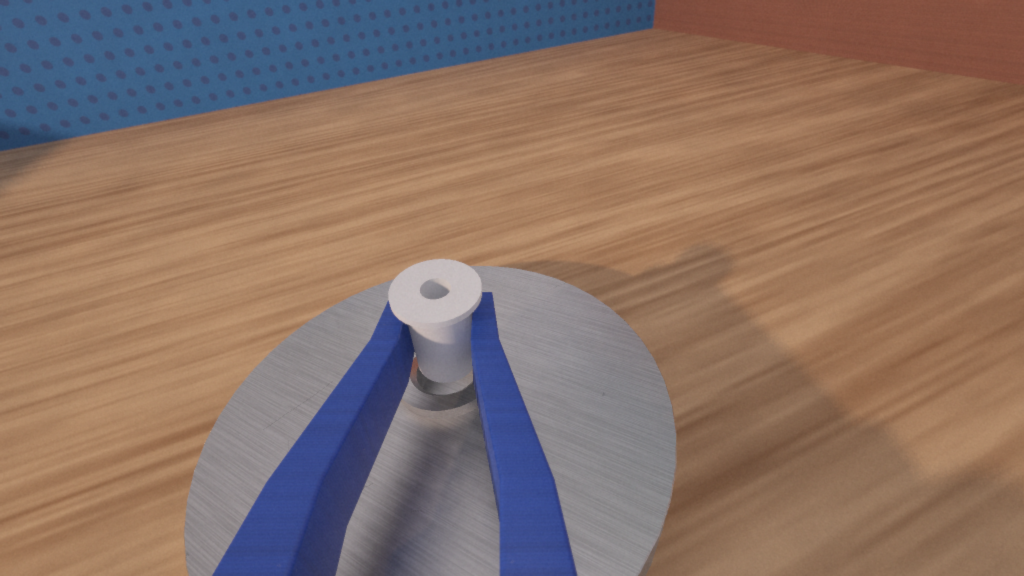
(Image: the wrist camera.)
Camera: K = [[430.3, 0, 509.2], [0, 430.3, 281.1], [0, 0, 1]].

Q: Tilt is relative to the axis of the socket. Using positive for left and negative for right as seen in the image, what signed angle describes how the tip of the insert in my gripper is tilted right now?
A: 3°
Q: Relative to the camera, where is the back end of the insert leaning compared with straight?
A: Toward the camera
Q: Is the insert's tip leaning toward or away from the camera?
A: It's leaning away from the camera.
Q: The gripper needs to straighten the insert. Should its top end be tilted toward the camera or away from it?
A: away
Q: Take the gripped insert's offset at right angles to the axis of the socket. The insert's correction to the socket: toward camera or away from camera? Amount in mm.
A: Away from camera, 5 mm.
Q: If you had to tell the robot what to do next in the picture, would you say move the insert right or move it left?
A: I'd say move it left.
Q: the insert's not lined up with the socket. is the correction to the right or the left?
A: to the left
